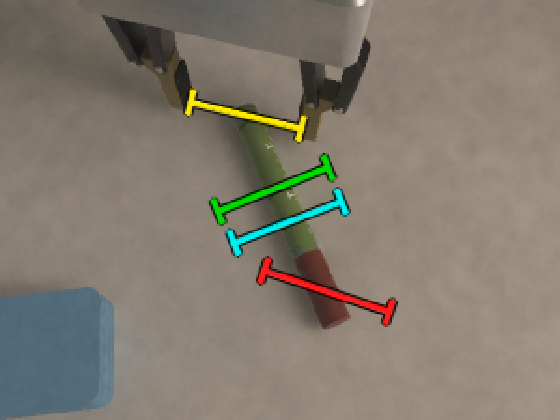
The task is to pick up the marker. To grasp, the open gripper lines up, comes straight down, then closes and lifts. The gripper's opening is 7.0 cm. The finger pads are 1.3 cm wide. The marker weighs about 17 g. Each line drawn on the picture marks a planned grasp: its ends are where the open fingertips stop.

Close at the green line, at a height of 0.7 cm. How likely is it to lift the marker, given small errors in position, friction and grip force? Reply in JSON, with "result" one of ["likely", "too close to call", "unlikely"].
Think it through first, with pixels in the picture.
Open fingertips: [217, 211] and [327, 167]
Way in: clear.
The fingers overlap it by 0.9 cm from their tips.
Width at the pads: 1.5 cm
Once gripped, the pads press on it head-on.
Weight: about 17 g
Center of mass: [287, 209], 1.6 cm horizontally from the middle of where it's gripped
The pads can hold that.
Answer: {"result": "likely"}
